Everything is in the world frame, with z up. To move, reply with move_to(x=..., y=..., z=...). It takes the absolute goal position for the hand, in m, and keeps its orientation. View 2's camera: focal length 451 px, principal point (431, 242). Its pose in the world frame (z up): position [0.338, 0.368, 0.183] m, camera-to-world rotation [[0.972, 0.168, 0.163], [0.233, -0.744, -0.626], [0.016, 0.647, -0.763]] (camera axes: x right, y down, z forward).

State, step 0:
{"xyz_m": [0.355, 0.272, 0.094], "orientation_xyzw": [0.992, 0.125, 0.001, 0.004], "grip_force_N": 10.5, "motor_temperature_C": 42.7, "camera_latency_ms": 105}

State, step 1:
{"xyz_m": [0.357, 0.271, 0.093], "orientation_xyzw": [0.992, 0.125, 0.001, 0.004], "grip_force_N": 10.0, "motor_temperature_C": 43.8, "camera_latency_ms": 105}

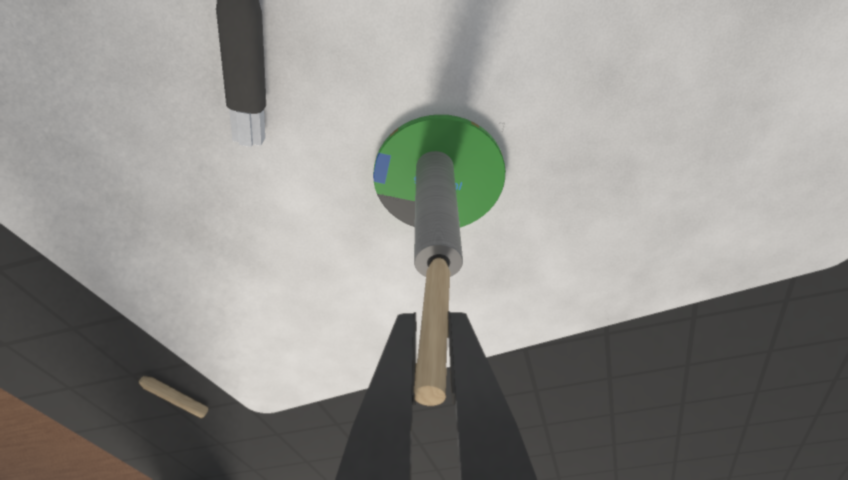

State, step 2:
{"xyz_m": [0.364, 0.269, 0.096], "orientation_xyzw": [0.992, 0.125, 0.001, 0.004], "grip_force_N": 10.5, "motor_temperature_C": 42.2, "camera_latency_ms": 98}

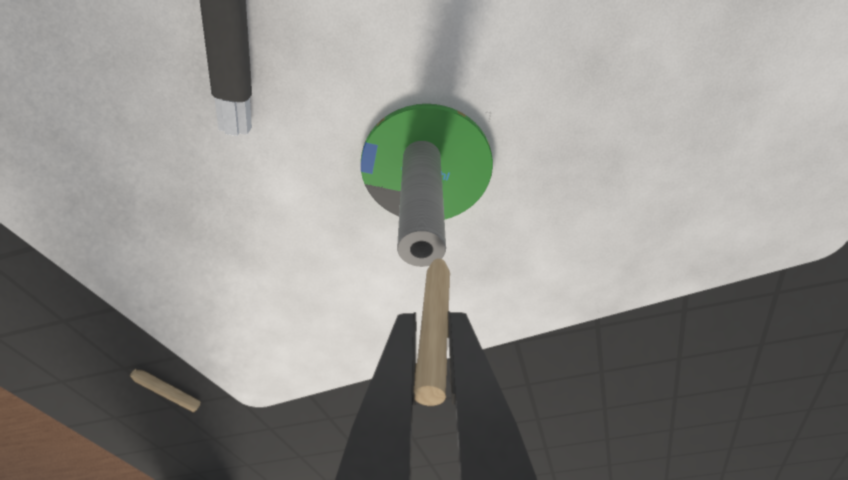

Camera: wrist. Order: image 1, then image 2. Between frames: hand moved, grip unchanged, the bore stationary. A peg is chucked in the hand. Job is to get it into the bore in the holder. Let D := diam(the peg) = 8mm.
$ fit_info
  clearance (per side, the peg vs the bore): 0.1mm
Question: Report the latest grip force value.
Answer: 10.5 N
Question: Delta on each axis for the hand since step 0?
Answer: [0.009, -0.003, 0.002]
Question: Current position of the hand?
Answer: [0.364, 0.269, 0.096]
